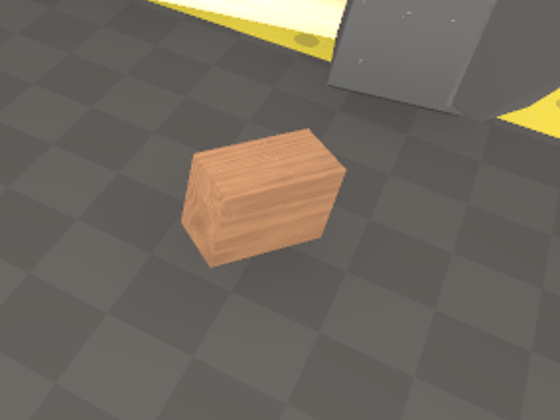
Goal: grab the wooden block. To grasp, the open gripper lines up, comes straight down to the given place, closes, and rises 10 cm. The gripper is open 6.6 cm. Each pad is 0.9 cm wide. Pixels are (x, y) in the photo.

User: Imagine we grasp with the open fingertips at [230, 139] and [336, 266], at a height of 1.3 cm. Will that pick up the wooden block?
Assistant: Yes.
